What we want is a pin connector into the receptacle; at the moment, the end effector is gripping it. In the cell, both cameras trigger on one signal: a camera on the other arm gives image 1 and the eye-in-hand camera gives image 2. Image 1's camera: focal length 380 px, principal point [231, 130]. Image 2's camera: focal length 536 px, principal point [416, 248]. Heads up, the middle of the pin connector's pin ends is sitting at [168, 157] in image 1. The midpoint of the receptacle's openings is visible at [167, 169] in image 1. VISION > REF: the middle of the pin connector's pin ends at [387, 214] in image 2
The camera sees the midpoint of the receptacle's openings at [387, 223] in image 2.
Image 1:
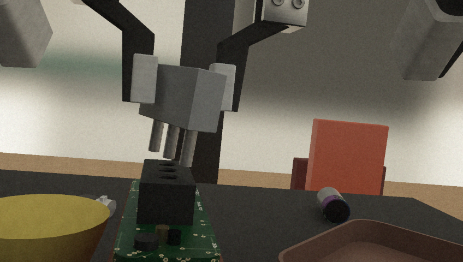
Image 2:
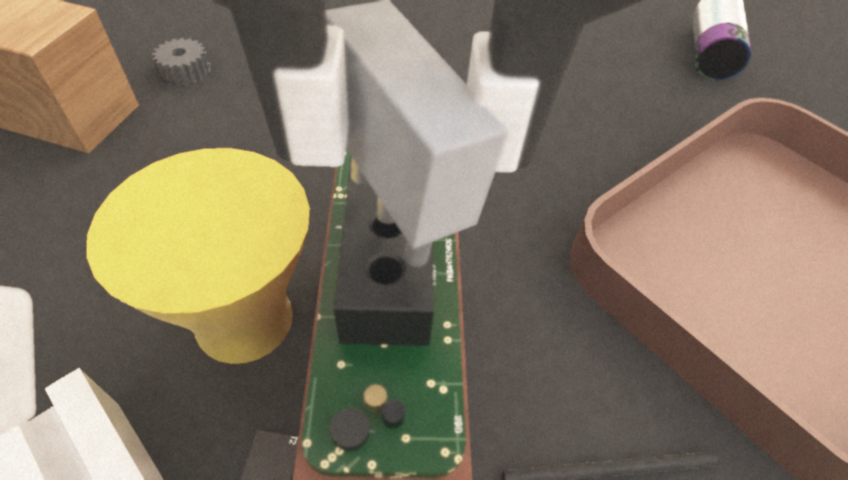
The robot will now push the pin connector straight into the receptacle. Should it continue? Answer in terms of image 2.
No. Swing the pin connector's tail end 5° left, pivoting on its leading end. Turn it 30° clockwise, as seen from its tail end. Move the pin connector 2 mm to the far side. Then guide it straight in.

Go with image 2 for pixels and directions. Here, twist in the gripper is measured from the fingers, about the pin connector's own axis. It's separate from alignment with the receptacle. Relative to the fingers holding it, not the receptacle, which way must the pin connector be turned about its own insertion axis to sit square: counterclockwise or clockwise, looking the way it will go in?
Clockwise

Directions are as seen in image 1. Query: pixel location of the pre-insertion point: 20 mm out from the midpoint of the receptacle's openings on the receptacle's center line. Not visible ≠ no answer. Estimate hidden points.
[171, 120]

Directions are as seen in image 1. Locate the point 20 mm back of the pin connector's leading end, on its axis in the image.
[177, 108]

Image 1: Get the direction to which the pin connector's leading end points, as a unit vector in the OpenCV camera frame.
[-0.19, 0.98, 0.08]

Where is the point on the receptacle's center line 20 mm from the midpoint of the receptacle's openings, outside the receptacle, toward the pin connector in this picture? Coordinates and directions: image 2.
[387, 155]

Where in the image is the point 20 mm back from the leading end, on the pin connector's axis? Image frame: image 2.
[397, 143]

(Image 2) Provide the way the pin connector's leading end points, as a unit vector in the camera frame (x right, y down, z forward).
[-0.13, 0.60, 0.79]

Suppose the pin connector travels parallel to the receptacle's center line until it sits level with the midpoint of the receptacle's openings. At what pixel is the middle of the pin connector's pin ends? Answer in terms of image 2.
[387, 230]

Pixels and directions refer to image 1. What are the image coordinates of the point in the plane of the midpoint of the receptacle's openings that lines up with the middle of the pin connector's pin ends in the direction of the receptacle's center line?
[167, 170]
